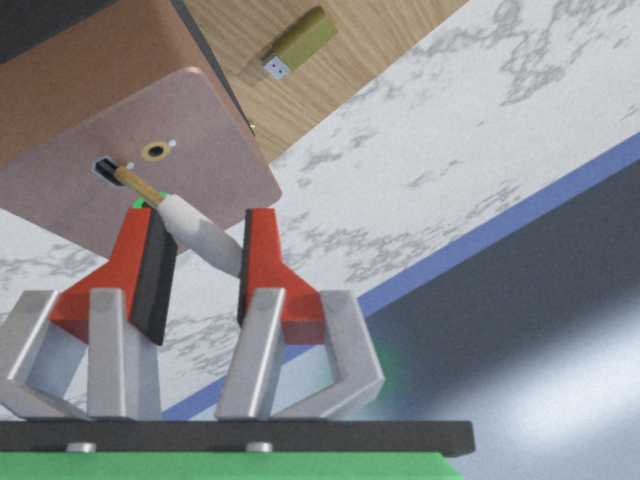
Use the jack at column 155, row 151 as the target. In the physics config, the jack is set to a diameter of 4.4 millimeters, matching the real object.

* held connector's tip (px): [118, 171]
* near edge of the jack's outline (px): [154, 146]
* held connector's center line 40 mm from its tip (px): [230, 258]
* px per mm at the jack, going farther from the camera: 2.4
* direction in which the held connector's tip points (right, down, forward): [-0.79, -0.57, 0.22]
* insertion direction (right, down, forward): [-0.43, -0.81, 0.39]
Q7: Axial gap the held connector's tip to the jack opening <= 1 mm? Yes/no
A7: yes
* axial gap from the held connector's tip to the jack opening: 0.8 mm
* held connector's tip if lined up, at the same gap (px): [156, 153]
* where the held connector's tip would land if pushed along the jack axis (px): [118, 168]
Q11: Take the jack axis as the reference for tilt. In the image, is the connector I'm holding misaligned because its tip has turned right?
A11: No
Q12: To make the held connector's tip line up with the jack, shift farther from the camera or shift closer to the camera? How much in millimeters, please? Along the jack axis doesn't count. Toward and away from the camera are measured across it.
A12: closer, 2.6 mm
